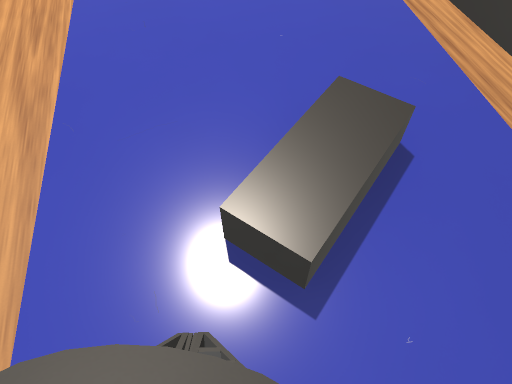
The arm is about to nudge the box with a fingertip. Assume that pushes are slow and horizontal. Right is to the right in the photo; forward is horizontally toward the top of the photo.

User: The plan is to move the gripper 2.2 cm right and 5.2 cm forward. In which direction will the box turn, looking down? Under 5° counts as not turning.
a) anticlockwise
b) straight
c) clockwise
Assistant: c

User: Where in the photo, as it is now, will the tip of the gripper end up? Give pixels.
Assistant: (258, 212)

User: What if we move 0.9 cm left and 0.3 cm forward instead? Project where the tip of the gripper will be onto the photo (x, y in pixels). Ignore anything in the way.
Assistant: (169, 332)
